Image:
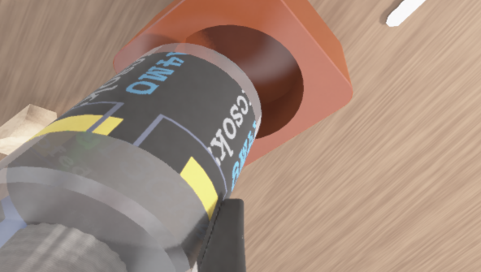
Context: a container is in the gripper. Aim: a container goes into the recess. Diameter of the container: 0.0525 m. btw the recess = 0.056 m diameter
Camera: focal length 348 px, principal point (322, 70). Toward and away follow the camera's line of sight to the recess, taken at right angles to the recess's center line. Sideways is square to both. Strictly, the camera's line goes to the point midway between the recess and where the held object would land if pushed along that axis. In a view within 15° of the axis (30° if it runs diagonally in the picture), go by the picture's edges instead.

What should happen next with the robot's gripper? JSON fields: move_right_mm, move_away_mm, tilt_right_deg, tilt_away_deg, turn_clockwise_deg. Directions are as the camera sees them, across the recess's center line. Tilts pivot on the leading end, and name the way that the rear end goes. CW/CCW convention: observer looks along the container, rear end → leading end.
{"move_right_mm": 12.3, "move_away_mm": -7.2, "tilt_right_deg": 9, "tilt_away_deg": -1, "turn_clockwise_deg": 0}
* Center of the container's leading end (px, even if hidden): (196, 102)
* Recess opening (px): (236, 88)
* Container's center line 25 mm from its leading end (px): (165, 142)
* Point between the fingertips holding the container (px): (113, 207)
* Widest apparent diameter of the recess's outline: 139 px
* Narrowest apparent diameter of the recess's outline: 114 px
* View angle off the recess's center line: 33°
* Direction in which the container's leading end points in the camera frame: [0.09, -0.45, 0.89]
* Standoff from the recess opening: 7.7 mm
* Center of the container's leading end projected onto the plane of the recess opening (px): (201, 92)
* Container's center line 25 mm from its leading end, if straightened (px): (177, 145)
